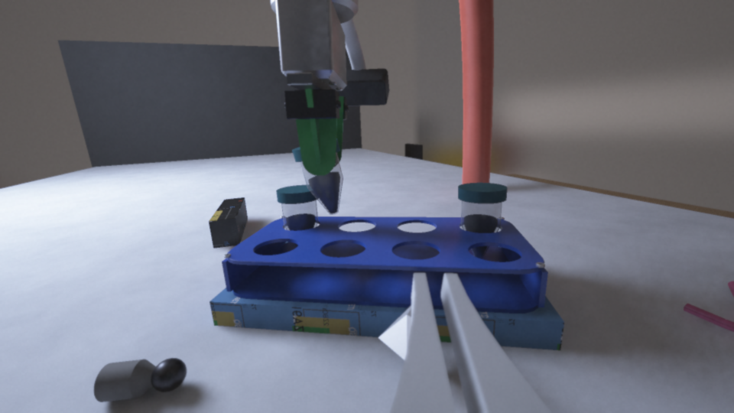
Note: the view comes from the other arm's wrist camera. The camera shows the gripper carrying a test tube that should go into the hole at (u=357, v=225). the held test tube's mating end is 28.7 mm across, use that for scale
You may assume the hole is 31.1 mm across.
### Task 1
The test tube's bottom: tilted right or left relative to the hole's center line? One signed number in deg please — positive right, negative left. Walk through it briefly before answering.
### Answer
Bottom at [334, 213]
30 mm back along its center line: [323, 177]
If it were straight, that would be at [331, 175]
The difference has a component of 7.4 px left
At about 1.31 px/mm, that's 7.4 / 1.31 = 5.6 mm
Its back end leans asin(5.6 / 30) = 11° that way, so its bottom points right
Answer: 11
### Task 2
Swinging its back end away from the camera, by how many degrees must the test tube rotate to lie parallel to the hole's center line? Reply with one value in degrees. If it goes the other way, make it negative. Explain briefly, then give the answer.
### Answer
If it were straight, the test tube would be seen about 74° from end-on
It's seen about 73° from end-on
Its back end leans 74 - 73 = 1° towards the camera, so its bottom points away from the camera
Answer: 1
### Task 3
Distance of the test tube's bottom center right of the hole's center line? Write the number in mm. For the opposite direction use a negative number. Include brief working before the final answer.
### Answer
Bottom at [334, 213], hole at [357, 225]
Gap along the axis ≈ 12.6 mm
Pushed straight in, it lands at [335, 228]
Its miss has a component of 22.2 px left
Scale that way ≈ 1.23 px/mm
Offset = 22.2 / 1.23 = 18.0 mm
Answer: -18.0
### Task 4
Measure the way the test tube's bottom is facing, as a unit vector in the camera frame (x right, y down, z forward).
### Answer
[0.23, 0.93, 0.30]
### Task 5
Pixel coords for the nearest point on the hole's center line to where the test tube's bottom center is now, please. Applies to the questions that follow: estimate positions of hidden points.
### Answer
[356, 210]
